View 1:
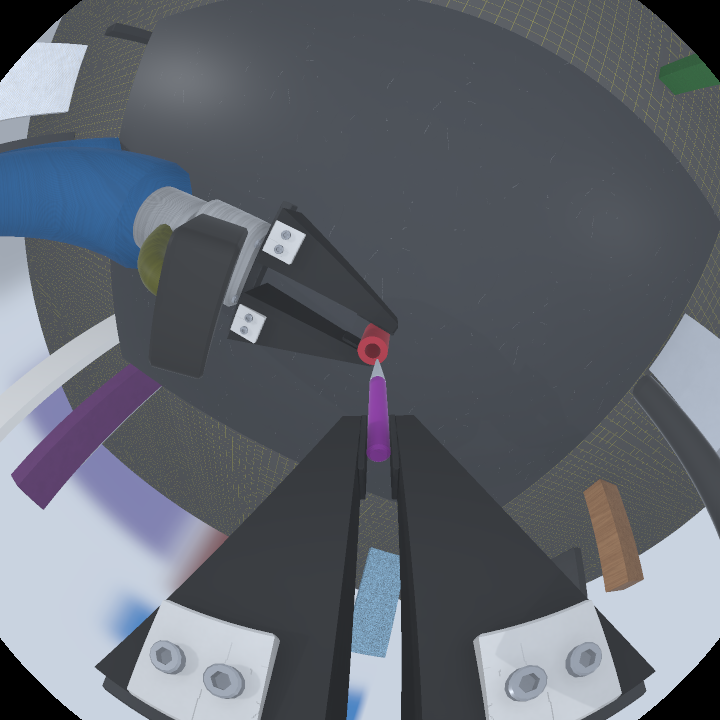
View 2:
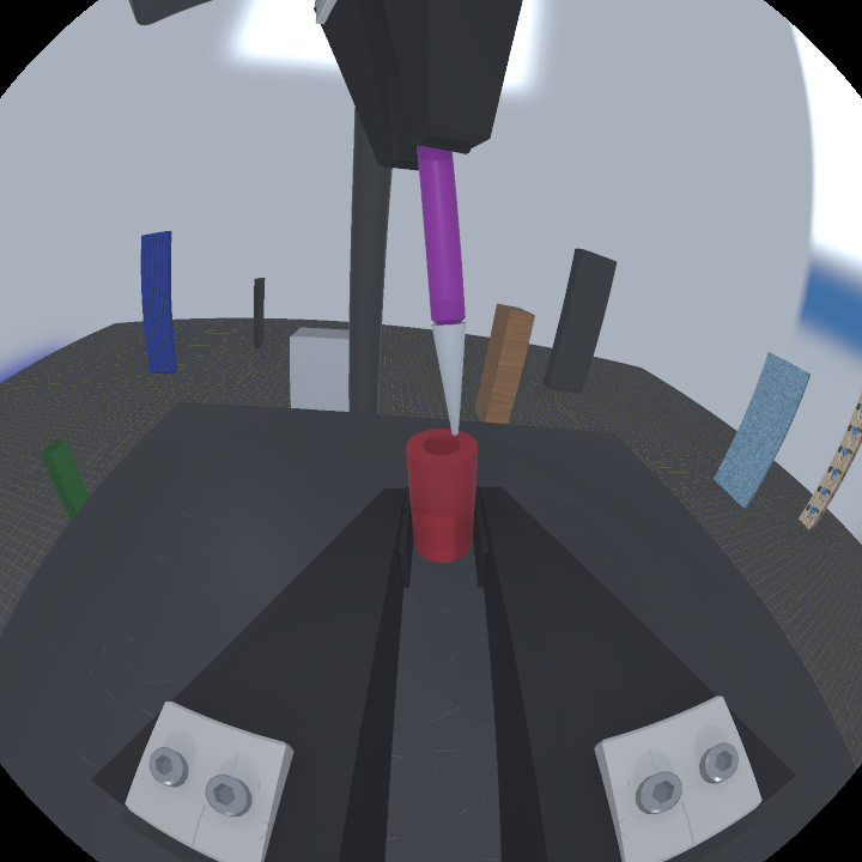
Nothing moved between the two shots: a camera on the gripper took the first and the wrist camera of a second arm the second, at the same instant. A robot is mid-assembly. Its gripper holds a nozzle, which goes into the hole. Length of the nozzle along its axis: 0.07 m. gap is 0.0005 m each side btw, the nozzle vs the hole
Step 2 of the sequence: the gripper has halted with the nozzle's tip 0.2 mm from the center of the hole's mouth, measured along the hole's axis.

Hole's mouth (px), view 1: (372, 350)
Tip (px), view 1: (377, 360)
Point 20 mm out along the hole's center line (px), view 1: (368, 367)
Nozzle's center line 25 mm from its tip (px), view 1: (377, 383)
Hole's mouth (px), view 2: (441, 445)
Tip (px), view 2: (455, 433)
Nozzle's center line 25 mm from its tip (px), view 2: (448, 319)
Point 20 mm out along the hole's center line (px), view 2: (439, 352)
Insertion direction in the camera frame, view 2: [0.03, 0.88, 0.47]
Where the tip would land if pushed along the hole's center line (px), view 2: (455, 434)
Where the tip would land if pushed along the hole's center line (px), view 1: (377, 360)
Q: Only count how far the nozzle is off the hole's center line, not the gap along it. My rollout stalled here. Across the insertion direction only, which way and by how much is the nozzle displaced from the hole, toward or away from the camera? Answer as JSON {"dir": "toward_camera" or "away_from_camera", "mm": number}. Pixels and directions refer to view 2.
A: {"dir": "away_from_camera", "mm": 5}
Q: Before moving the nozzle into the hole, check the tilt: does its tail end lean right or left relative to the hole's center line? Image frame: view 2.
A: Left
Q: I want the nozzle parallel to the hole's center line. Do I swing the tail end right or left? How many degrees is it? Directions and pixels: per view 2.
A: 3 deg right
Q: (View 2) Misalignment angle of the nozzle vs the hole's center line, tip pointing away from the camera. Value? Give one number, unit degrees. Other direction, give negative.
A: -4
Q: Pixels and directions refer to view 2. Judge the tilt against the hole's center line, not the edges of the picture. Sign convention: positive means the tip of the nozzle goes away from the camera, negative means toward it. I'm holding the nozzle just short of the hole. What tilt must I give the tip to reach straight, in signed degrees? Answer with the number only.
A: 4
